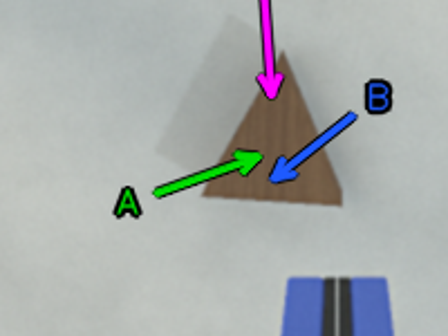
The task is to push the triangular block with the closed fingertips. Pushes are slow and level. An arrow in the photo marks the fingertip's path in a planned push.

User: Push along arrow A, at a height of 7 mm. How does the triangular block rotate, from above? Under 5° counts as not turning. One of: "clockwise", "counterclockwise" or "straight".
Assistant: counterclockwise
